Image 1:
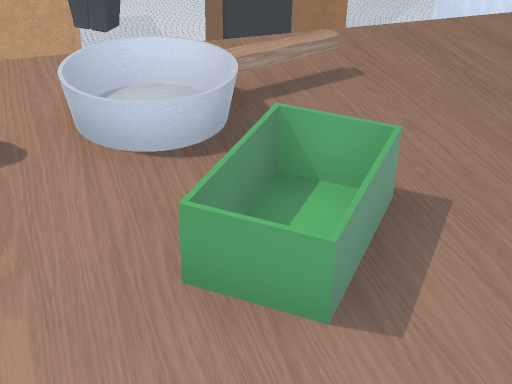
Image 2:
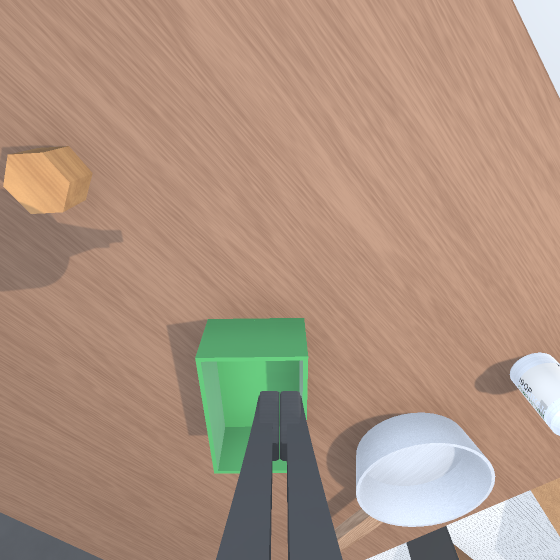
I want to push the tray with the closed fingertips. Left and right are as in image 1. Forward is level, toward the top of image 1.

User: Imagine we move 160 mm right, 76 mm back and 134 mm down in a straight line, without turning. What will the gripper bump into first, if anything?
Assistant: Nothing
